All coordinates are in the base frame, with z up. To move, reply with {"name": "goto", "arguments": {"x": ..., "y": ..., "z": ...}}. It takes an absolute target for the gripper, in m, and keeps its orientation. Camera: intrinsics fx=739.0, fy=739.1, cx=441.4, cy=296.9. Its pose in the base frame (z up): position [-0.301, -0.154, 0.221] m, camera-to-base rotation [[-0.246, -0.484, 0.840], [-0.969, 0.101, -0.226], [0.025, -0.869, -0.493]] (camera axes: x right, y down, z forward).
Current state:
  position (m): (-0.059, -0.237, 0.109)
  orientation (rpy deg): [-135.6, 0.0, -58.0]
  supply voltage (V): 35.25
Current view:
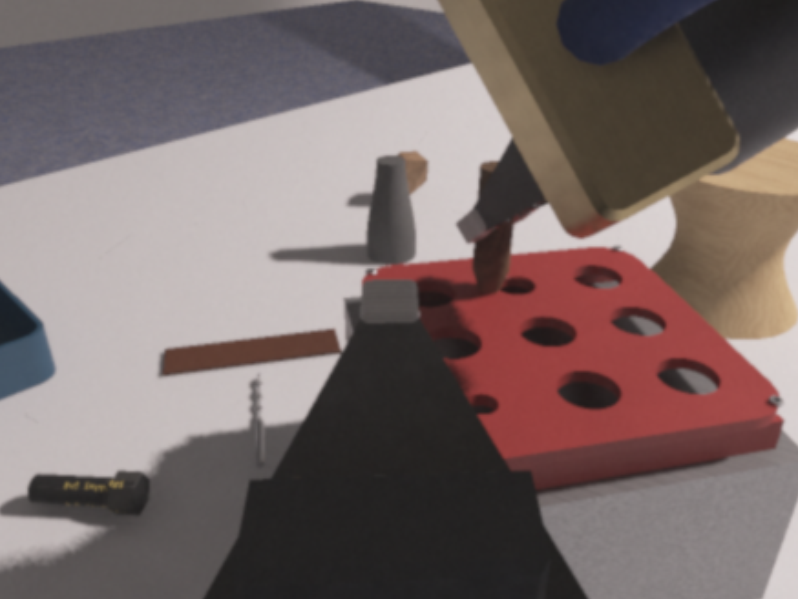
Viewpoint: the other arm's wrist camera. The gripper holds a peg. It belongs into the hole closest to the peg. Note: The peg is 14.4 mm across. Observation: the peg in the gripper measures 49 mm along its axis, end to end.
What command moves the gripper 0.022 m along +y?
{"name": "goto", "arguments": {"x": -0.059, "y": -0.215, "z": 0.109}}
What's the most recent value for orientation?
[-135.6, 0.0, -58.0]
